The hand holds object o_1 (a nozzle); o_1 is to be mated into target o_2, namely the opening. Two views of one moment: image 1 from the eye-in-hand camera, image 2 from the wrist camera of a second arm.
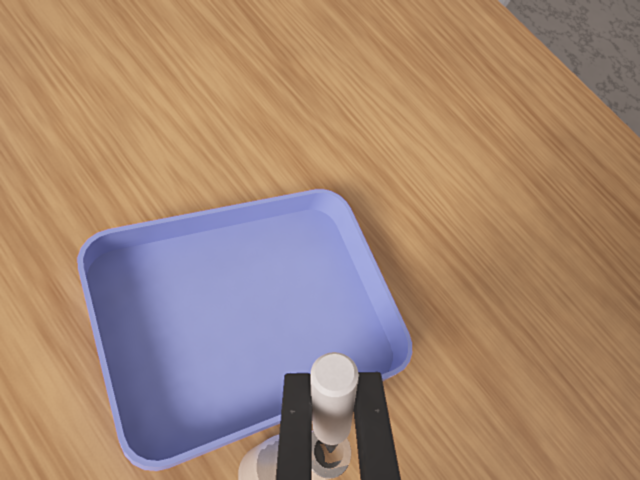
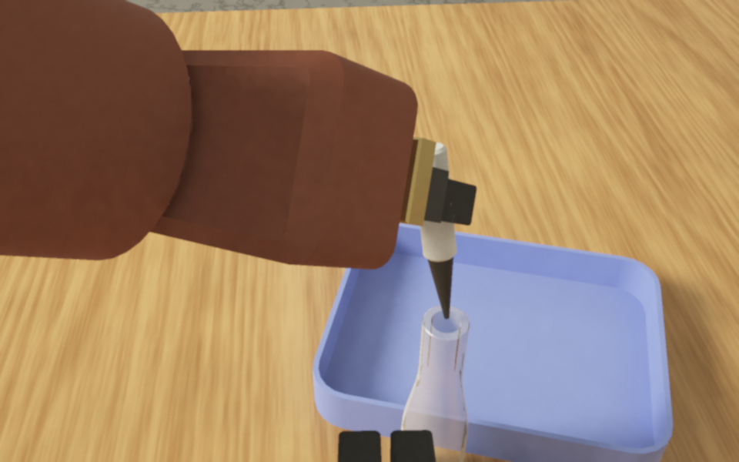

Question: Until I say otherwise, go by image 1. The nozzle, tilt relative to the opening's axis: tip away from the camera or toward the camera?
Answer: away
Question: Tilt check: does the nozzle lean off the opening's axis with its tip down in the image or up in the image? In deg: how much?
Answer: 15° down
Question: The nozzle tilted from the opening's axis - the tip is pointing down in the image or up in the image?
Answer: down
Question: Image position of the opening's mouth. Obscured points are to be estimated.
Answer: [328, 451]
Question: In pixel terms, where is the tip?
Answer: [330, 450]
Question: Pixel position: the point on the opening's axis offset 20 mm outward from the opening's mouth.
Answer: [349, 444]
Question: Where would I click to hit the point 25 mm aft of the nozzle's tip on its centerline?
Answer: [331, 424]
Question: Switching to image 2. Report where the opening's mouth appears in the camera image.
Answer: [446, 321]
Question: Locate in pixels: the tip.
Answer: [446, 317]
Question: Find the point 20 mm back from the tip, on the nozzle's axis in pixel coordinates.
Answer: [441, 265]
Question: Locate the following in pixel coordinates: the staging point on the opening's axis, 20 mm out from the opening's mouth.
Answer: [450, 280]
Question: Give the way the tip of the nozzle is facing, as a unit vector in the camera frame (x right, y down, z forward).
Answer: [0.13, 0.91, 0.39]
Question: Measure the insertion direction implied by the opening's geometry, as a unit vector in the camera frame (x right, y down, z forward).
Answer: [0.00, 0.75, 0.66]
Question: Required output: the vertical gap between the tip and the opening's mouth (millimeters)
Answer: 1.8
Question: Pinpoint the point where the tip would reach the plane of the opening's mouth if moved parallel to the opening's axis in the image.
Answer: [446, 321]
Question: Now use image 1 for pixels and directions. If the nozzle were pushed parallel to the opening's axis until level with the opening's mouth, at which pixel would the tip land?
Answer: [328, 450]
